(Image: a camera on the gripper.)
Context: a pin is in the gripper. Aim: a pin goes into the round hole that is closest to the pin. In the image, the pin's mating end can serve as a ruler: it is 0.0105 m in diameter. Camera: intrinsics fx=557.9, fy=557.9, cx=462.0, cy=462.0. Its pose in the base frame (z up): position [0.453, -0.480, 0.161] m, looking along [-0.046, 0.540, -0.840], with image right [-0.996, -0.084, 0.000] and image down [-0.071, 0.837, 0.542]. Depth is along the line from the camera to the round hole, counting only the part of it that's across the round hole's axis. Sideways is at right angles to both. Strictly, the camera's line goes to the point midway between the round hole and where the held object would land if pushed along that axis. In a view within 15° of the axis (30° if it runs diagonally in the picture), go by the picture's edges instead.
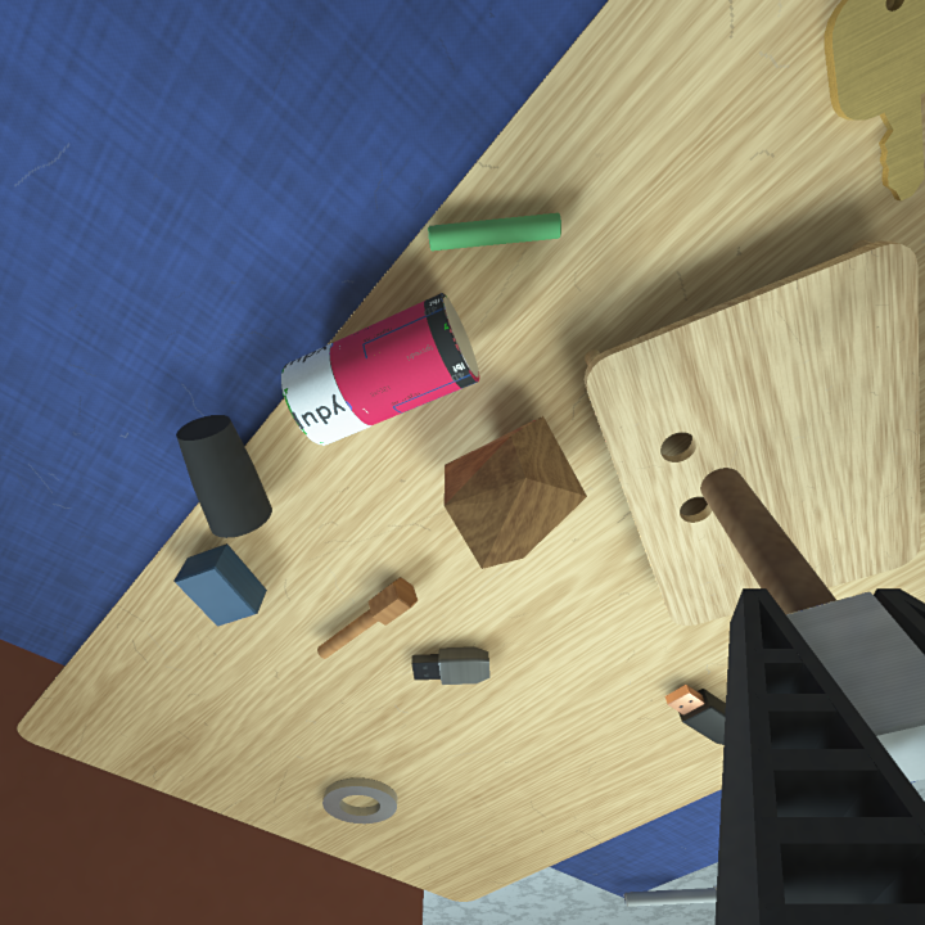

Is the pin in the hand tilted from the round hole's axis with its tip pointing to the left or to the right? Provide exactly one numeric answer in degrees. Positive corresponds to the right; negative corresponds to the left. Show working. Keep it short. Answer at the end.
Tip at (719, 482)
50 mm back along its center line: (826, 637)
If it were straight, that would be at (825, 638)
The difference has a component of 2.2 px to the right
At about 5.93 px/mm, that's 2.2 / 5.93 = 0.4 mm
Its rear end leans asin(0.4 / 50) = 0° that way
Answer: 0
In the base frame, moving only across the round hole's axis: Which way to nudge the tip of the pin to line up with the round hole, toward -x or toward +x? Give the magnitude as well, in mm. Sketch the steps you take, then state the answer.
Move to the right ≈ -4.1 mm, along [-0.74, -0.68, 0.00]
Move further from the camera ≈ 4.8 mm, along [-0.68, 0.74, 0.00]
x: -4.1 × -0.74 + 4.8 × -0.68 = -0.2 mm
Answer: -x, 0.2 mm
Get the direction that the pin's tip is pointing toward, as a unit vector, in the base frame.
[0.00, 0.01, -1.00]
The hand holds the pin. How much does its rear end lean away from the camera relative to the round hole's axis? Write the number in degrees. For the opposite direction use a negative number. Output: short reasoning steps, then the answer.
Tip at (719, 482)
50 mm back along its center line: (826, 637)
If it were straight, that would be at (825, 638)
The difference has a component of 1.0 px nearer to the camera
At about 3.41 px/mm, that's 1.0 / 3.41 = 0.3 mm
Its rear end leans asin(0.3 / 50) = 0° that way
Answer: 0
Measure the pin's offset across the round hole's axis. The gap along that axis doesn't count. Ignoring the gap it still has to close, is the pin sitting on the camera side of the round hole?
Yes
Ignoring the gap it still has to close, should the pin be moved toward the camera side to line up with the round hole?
No
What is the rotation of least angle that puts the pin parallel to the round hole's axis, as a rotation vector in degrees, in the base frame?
[-1, 0, 0]
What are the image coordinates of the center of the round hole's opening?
(678, 447)
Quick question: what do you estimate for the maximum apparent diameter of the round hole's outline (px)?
38 px
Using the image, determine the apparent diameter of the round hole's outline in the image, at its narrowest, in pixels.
29 px
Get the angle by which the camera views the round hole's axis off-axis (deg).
37°
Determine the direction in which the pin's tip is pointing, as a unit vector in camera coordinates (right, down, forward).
[0.00, -0.53, 0.85]
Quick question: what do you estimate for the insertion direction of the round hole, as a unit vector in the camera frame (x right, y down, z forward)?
[0.00, -0.54, 0.84]
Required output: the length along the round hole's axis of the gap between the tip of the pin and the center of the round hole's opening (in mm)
27.9 mm
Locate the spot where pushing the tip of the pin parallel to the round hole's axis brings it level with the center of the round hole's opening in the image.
(683, 429)
